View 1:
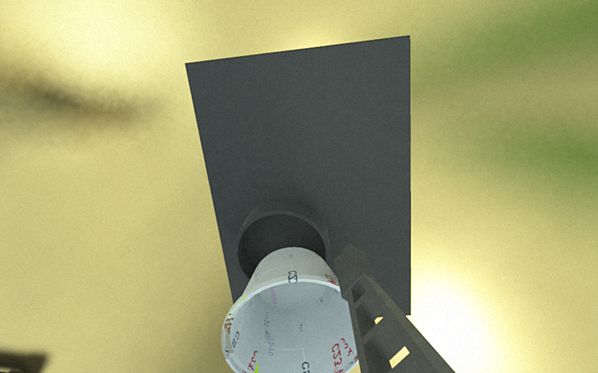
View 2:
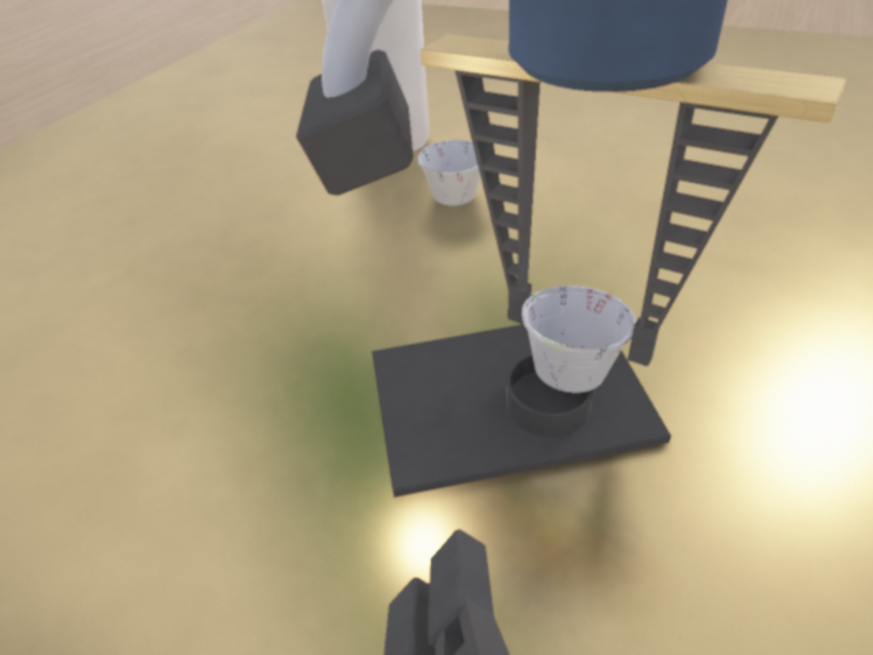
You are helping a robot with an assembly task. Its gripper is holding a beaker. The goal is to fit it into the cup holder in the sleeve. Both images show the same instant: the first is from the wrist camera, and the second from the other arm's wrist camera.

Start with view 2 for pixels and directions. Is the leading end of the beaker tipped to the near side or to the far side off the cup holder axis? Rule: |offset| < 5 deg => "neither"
near side
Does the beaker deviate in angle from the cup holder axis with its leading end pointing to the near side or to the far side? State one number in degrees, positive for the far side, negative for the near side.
-8
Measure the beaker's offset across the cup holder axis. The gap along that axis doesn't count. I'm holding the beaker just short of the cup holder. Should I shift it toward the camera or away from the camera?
I should shift it toward the camera.
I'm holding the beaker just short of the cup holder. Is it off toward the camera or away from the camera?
It's off away from the camera.
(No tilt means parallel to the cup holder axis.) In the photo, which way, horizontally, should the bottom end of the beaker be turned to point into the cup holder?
Right
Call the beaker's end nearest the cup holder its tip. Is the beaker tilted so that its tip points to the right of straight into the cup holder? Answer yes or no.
no
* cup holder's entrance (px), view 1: [281, 255]
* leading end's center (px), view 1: [291, 279]
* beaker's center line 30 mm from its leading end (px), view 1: [297, 339]
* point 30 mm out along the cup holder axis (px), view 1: [272, 302]
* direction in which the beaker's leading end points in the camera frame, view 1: [-0.08, -0.36, 0.93]
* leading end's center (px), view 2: [569, 369]
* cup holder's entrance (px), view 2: [550, 381]
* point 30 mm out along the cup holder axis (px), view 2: [554, 335]
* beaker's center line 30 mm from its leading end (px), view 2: [578, 315]
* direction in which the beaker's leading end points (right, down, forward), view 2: [0.00, 0.81, 0.59]
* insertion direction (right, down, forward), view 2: [0.07, 0.73, 0.68]
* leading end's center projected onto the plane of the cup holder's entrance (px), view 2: [569, 372]
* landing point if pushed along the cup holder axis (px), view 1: [292, 276]
